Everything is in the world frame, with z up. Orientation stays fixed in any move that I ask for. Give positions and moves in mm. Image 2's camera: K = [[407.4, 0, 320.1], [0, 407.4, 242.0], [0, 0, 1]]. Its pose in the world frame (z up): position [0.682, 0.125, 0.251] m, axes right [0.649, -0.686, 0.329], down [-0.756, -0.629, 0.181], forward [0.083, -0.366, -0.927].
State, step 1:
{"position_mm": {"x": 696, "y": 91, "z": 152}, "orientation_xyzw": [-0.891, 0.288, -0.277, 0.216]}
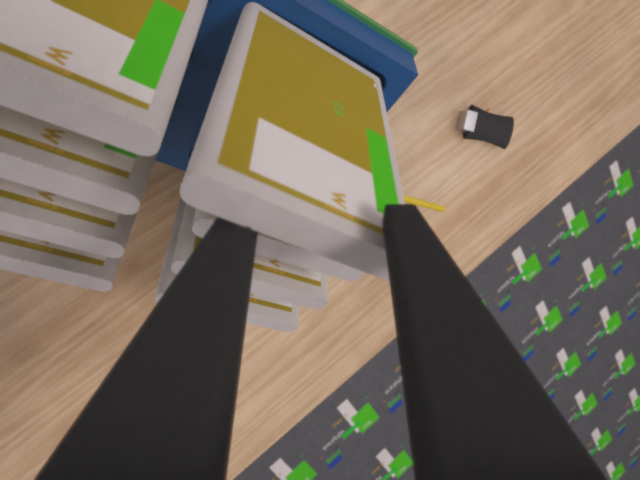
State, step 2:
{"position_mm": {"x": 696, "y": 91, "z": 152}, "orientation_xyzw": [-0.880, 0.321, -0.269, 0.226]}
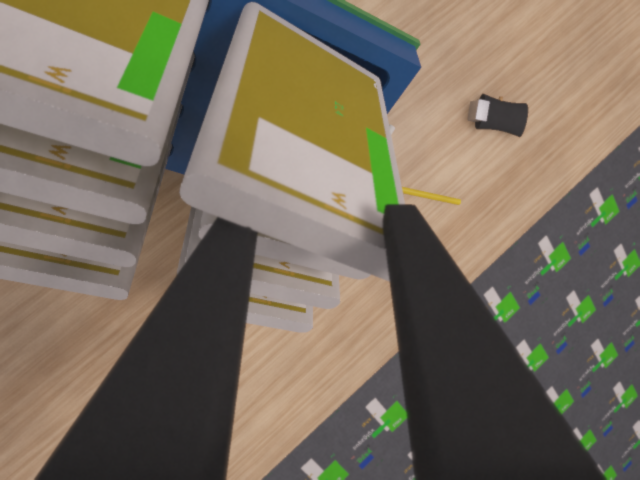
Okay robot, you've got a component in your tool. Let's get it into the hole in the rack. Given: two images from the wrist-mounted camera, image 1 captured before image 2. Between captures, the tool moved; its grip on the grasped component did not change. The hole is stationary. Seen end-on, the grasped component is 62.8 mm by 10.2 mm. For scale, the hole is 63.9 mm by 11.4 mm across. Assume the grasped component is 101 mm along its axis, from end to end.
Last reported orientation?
[-0.880, 0.321, -0.269, 0.226]
